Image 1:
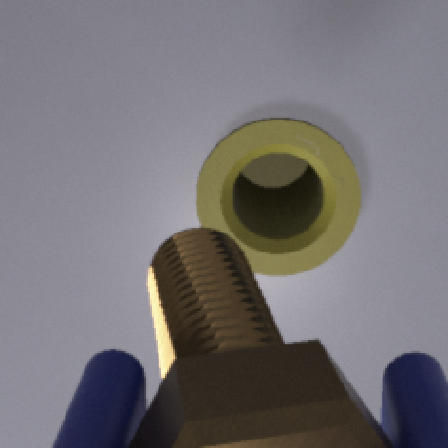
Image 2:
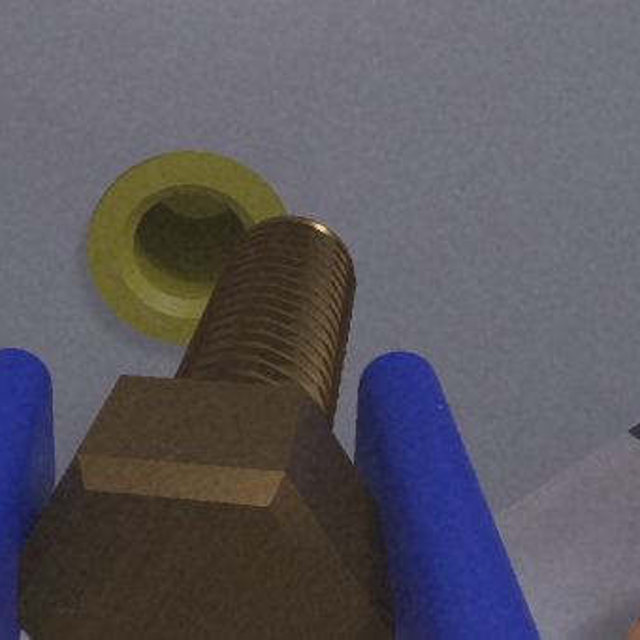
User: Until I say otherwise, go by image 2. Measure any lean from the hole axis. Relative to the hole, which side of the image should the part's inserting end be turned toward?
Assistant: Left
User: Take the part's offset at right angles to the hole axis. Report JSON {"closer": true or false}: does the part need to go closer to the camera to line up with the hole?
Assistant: {"closer": false}
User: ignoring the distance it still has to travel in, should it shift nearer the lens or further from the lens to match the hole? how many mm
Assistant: further from the lens, 5.5 mm
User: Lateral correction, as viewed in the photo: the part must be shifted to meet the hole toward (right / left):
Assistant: Left
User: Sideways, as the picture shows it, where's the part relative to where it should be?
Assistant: Too far right
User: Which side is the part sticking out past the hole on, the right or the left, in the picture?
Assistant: right
